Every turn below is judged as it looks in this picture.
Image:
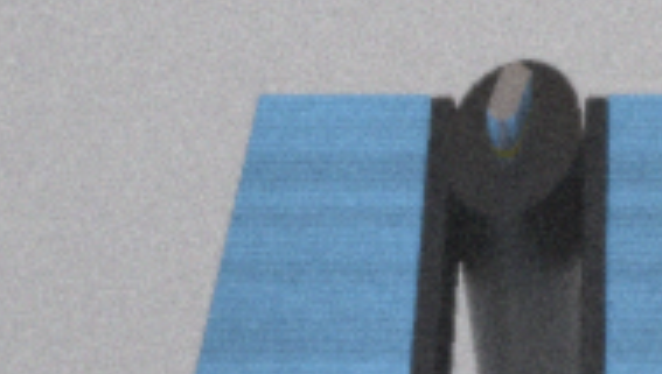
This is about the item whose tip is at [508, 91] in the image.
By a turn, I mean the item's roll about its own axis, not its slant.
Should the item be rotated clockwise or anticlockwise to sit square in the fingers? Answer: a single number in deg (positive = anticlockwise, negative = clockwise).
17
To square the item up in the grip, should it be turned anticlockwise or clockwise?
anticlockwise
